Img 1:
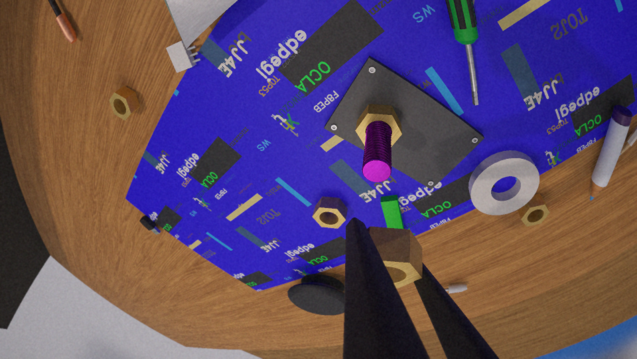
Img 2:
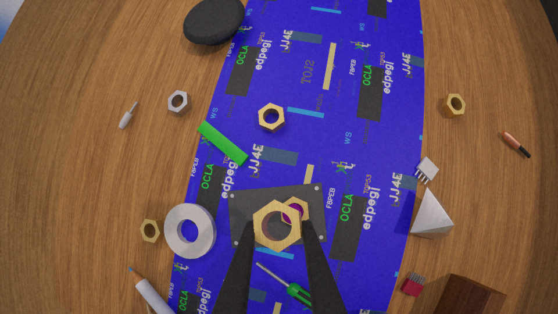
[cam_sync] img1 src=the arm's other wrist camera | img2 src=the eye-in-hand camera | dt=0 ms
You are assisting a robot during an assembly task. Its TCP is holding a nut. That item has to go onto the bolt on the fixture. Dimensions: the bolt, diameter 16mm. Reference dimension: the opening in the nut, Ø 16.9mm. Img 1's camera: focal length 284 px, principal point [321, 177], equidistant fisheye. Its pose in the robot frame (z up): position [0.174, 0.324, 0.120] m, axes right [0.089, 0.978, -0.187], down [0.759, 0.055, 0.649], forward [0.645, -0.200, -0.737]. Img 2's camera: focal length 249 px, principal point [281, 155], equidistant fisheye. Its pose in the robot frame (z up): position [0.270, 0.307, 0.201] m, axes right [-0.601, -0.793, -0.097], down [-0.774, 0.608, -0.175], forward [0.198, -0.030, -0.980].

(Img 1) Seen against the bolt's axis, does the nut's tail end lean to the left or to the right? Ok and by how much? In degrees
0°
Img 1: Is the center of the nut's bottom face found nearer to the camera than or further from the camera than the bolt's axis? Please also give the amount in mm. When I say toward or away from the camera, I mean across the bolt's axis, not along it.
nearer, 0.6 mm
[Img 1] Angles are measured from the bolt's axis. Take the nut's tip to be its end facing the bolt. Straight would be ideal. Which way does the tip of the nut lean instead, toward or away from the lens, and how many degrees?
Toward the lens, 7°
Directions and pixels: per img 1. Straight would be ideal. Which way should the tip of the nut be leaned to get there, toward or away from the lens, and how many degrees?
Away from the lens, 7°
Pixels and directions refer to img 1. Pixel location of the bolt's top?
[376, 171]
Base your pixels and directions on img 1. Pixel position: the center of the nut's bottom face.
[386, 244]
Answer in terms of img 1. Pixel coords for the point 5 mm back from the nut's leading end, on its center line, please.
[385, 255]
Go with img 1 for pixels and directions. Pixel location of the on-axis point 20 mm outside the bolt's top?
[374, 198]
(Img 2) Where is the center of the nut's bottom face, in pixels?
[280, 226]
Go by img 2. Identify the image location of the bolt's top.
[292, 214]
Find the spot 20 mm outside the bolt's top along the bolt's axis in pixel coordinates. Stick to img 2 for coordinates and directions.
[290, 216]
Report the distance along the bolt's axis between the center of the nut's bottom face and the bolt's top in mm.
46.1 mm
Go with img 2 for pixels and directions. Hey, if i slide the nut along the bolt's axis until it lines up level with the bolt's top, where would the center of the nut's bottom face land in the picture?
[286, 219]
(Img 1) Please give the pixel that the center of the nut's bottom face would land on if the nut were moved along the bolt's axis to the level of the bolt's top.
[388, 171]
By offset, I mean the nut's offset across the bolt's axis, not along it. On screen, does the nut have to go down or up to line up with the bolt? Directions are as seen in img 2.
Up
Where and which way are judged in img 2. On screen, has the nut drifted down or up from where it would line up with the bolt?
Down
